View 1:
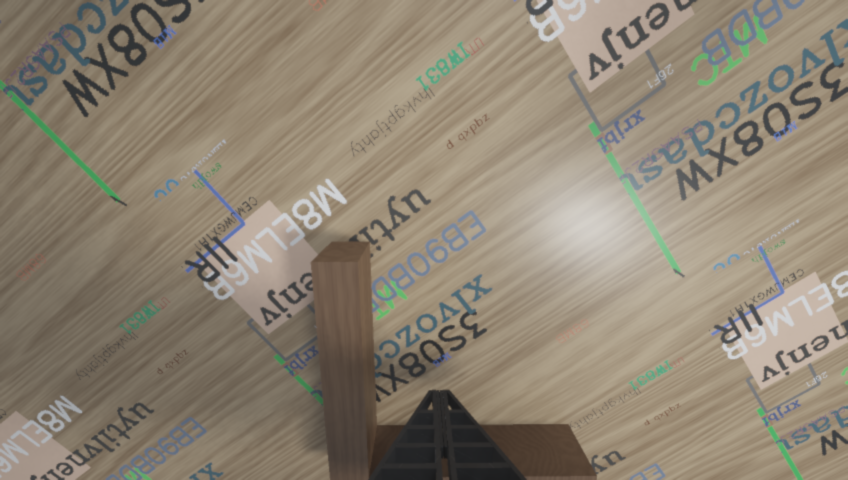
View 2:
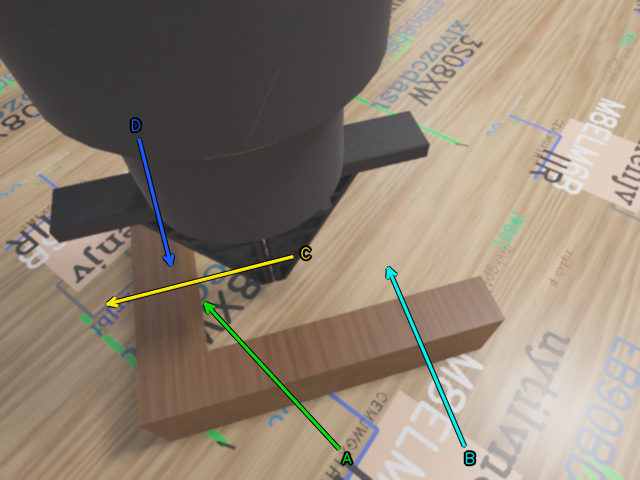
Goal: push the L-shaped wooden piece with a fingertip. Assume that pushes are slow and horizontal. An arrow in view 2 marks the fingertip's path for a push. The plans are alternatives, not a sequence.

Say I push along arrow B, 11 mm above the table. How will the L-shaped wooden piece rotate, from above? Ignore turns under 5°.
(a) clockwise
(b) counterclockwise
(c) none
b

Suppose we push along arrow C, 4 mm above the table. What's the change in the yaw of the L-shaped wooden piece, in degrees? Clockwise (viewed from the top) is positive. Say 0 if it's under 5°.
-19
